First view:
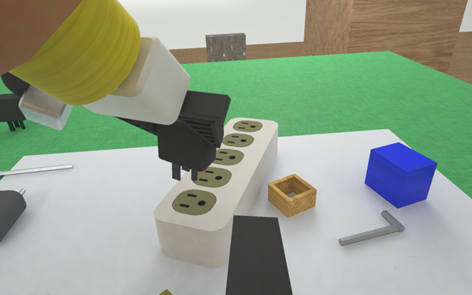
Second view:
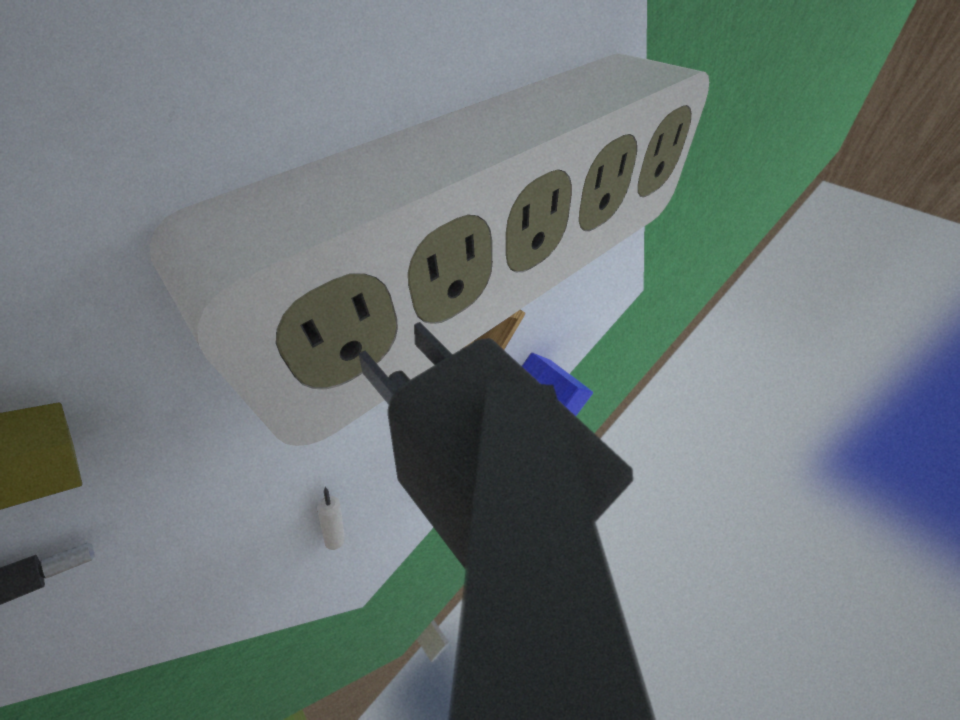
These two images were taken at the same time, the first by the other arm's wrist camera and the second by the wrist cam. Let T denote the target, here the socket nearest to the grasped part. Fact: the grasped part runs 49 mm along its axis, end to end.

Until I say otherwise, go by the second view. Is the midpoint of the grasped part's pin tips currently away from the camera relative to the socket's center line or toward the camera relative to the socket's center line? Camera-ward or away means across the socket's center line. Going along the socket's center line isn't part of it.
Toward

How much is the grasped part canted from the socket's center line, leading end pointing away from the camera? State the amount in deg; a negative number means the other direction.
-7

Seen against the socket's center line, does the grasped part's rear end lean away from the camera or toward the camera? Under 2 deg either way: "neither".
Away

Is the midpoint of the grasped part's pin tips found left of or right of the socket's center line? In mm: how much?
3.8 mm right

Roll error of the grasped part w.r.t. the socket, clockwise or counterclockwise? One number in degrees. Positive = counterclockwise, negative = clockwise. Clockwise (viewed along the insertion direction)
-5

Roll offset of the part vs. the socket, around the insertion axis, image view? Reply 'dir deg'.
cw 5
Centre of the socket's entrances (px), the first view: [194, 201]
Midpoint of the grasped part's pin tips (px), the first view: [187, 177]
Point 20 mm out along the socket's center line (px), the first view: [191, 179]
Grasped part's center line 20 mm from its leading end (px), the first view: [187, 153]
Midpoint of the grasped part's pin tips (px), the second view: [392, 361]
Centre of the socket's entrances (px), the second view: [344, 335]
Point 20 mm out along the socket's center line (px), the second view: [388, 383]
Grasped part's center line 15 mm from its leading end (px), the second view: [435, 409]
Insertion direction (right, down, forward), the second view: [-0.66, -0.56, 0.50]
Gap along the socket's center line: 19.3 mm
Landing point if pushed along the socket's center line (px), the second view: [347, 315]
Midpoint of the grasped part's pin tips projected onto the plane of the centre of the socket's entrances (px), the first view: [190, 198]
